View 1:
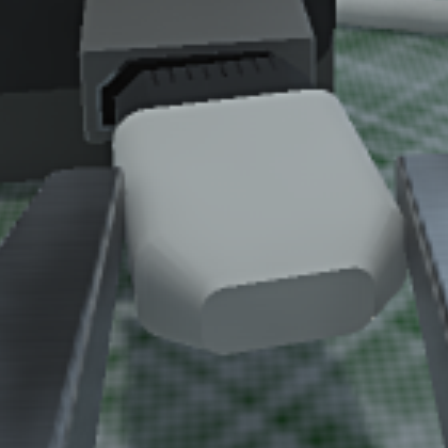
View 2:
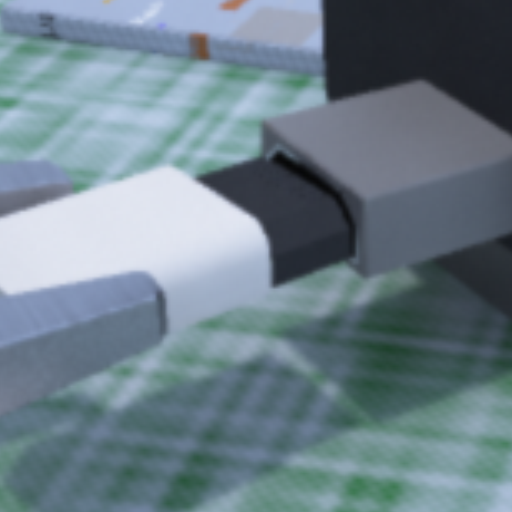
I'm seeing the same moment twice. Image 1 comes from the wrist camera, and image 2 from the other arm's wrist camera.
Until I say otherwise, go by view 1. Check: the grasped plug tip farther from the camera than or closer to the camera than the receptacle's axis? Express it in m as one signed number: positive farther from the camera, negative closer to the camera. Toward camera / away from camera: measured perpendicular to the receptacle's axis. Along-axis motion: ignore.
-0.0007

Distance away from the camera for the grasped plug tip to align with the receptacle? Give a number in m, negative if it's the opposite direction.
0.0007

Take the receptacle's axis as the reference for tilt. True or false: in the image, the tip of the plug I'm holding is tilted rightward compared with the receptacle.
False

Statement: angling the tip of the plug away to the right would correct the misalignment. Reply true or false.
true
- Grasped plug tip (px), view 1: (212, 91)
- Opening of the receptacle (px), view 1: (199, 89)
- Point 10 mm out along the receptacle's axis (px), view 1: (203, 129)
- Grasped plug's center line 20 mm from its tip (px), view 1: (242, 177)
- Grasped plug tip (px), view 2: (299, 201)
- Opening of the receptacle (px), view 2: (310, 197)
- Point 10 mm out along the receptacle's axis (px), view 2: (242, 217)
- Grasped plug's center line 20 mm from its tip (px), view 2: (166, 247)
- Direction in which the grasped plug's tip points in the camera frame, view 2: [0.72, -0.31, 0.63]
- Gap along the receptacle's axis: 0.0024 m
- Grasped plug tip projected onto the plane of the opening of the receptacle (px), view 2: (315, 196)
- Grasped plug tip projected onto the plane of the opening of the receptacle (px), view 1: (211, 82)
